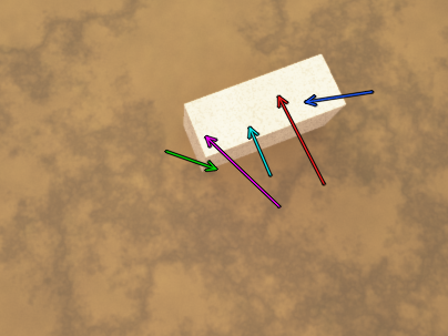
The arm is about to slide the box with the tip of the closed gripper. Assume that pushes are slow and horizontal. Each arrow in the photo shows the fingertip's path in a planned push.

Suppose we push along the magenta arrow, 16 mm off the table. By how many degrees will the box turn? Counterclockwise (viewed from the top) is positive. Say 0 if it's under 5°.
-34
